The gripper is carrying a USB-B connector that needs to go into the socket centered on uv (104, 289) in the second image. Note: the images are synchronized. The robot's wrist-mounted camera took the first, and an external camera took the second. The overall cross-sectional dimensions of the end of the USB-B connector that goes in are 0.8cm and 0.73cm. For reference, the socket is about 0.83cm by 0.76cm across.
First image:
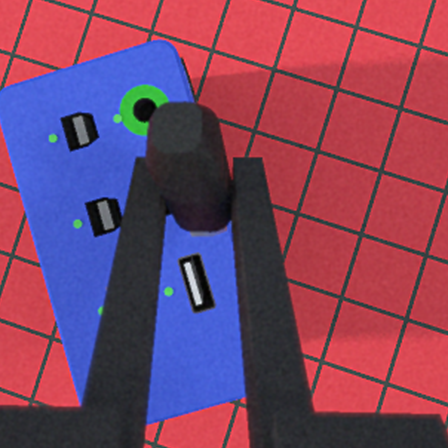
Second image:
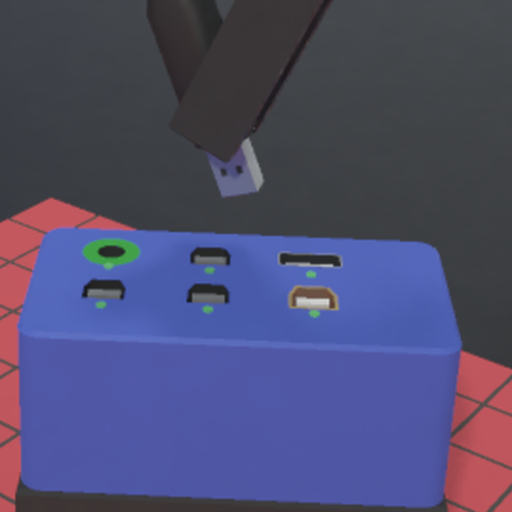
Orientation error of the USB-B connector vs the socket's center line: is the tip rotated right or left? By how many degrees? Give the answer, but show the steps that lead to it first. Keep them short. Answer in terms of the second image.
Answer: Tip at (245, 186)
30 mm back along its center line: (198, 56)
If it were straight, that would be at (251, 50)
The difference has a component of 52.7 px left
At about 5.0 px/mm, that's 52.7 / 5.0 = 10.5 mm
Its tail end leans asin(10.5 / 30) = 20° that way, so its tip points right
So: Right, 20 degrees
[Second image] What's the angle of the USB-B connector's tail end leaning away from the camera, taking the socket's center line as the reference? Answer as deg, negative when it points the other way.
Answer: 2
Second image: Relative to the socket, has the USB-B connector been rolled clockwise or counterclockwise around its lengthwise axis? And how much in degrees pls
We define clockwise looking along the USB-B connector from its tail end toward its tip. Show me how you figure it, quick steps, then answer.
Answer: Across its tip, its midline runs from (228, 189) to (262, 184)
Matched to the socket, that would run from (227, 192) to (263, 181)
So it's rolled about 17° clockwise
So: Clockwise, 17 degrees
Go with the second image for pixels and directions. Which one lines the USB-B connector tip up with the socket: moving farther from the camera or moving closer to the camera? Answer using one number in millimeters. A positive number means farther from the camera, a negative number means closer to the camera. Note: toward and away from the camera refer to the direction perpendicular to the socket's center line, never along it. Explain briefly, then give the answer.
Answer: The second image: tip at (245, 186), socket at (104, 289)
The first image: tip at (209, 218), socket at (80, 130)
Let g be the gap along the axis, d the offset away from the second image's camera, and s the offset to the right in the second image
s ≈ 27.9 mm
In the second image it looks 21.0 mm out along the axis: 0.87 g + 0.49 d - 0.03 s = 21.0
In the first image it looks -30.8 mm out along the axis: 0.21 g - 0.81 d - 0.55 s = -30.8
Solving: g = 12.5 mm, d = 22.3 mm
So: -22.3
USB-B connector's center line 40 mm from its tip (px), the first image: (184, 146)
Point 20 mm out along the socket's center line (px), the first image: (60, 124)
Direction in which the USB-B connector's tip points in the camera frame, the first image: [0.15, 0.39, 0.91]
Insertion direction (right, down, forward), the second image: [-0.03, 0.91, 0.40]
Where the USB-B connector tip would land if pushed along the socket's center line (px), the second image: (242, 240)
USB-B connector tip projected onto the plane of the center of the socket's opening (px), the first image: (210, 214)
